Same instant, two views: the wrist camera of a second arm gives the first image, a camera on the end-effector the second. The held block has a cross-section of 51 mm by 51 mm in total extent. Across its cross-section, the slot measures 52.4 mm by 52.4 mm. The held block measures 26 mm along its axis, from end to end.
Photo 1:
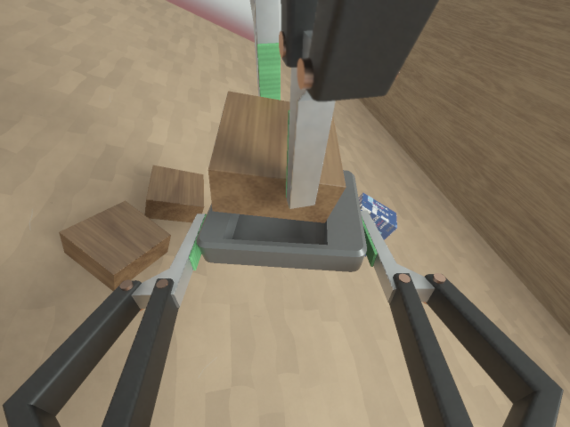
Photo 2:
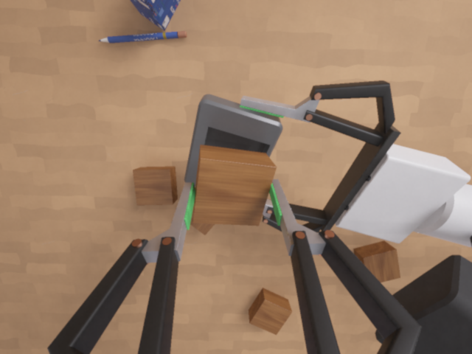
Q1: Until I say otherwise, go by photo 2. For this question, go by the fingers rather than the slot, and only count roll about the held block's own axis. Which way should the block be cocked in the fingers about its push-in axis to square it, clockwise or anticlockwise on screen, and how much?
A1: anticlockwise, 12°
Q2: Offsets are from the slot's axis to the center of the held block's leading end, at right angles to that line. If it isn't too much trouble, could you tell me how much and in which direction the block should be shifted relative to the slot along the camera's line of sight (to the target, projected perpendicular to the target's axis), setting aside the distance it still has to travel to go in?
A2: 2.9 mm toward the camera
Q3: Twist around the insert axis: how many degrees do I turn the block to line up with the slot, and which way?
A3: 6°, clockwise
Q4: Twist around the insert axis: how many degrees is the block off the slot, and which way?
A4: 6°, counterclockwise
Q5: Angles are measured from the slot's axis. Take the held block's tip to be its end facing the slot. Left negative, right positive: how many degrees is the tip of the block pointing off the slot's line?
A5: -10°
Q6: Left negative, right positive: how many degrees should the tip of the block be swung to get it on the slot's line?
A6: 10°
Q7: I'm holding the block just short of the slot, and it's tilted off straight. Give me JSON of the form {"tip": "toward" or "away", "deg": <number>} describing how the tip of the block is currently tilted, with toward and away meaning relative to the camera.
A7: {"tip": "away", "deg": 11}
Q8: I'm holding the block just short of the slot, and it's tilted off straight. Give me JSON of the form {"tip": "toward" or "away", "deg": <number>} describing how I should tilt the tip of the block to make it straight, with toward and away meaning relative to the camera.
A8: {"tip": "toward", "deg": 11}
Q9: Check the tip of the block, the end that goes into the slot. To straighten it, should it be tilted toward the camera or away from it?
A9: Toward the camera
